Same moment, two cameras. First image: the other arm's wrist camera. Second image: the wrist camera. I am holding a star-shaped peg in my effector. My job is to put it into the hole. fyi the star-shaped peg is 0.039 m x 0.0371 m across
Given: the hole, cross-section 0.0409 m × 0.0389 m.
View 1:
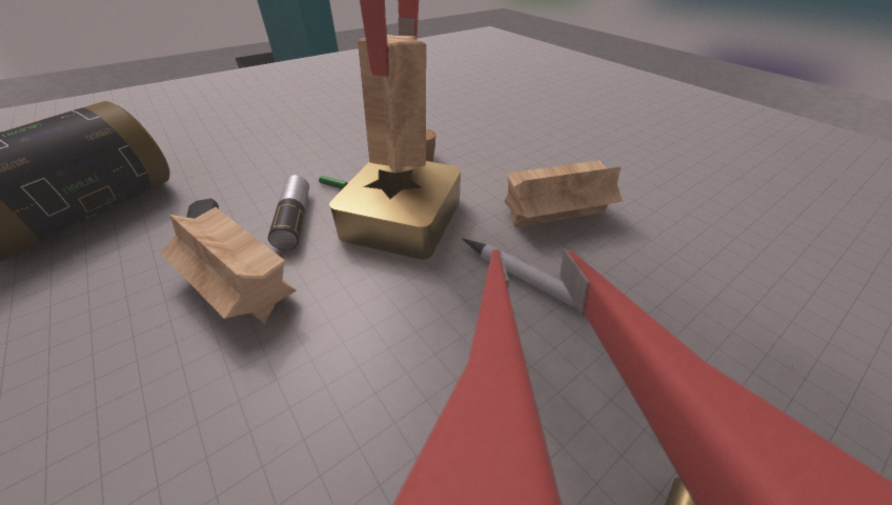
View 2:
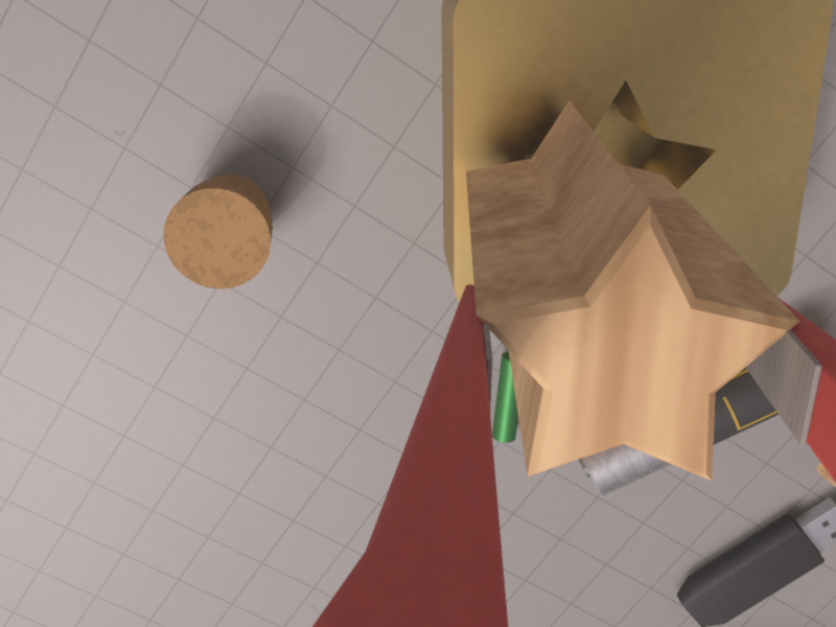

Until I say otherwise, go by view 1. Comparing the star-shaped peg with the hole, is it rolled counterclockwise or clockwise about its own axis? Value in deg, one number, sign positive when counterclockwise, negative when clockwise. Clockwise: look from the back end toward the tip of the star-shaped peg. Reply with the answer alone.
-2

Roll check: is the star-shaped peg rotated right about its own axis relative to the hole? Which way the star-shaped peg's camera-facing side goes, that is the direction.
No

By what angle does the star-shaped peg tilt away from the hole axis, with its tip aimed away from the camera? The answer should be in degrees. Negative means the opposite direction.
-5

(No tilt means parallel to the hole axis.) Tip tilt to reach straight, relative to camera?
5° away from the camera.

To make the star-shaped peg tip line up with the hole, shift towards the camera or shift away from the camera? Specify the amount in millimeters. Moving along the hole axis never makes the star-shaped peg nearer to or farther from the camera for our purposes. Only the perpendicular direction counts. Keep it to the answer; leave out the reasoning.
Towards, 13 mm

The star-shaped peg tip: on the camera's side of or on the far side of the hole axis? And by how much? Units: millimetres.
Far side, 13 mm

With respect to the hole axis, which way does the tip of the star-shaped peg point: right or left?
Left
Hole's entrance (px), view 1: [393, 182]
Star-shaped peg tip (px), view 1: [398, 161]
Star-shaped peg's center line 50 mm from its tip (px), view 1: [395, 85]
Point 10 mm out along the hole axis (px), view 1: [392, 169]
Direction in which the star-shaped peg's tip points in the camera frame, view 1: [-0.05, 0.78, 0.63]
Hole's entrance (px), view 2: [618, 183]
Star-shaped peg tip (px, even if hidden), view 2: [561, 202]
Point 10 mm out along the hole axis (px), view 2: [631, 196]
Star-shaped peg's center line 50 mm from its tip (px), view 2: [601, 293]
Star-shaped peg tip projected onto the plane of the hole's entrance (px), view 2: [552, 191]
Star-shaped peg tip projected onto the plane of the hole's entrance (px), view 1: [399, 171]

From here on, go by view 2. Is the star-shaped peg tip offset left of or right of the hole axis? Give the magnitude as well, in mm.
Left, 14 mm

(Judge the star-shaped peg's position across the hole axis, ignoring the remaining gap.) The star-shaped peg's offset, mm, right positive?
-14 mm
